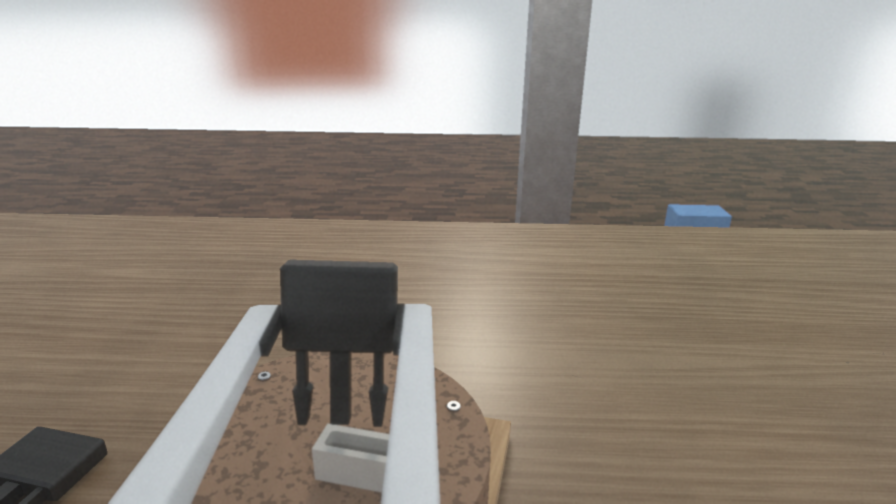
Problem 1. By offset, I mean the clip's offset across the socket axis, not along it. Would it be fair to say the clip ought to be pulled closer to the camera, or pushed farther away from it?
pulled

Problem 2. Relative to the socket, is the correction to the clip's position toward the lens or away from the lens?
Toward the lens

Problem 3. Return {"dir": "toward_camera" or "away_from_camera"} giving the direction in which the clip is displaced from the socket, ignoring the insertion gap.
{"dir": "away_from_camera"}

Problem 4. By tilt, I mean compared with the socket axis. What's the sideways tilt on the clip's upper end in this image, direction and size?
Right, 3°

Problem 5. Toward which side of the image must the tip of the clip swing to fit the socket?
Right

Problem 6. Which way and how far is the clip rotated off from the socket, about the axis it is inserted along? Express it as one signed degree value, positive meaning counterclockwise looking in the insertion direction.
+14°

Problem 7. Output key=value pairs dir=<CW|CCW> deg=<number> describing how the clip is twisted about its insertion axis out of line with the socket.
dir=CCW deg=14

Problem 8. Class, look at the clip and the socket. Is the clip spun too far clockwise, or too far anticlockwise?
anticlockwise

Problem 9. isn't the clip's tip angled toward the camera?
yes

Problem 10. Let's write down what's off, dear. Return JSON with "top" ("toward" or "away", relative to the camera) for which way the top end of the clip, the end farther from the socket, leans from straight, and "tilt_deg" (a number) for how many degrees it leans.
{"top": "away", "tilt_deg": 11}

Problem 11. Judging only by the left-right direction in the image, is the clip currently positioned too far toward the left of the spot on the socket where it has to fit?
Yes

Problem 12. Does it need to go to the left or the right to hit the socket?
right

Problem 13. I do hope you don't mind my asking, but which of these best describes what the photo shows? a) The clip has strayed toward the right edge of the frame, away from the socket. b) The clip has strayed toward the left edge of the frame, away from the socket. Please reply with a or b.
b
